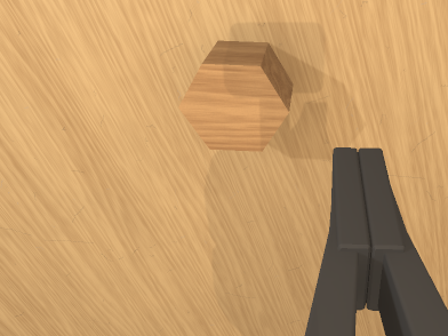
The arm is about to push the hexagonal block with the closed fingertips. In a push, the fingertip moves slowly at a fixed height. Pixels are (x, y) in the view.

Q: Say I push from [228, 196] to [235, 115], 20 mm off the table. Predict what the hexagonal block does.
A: It slides along with almost no turn.
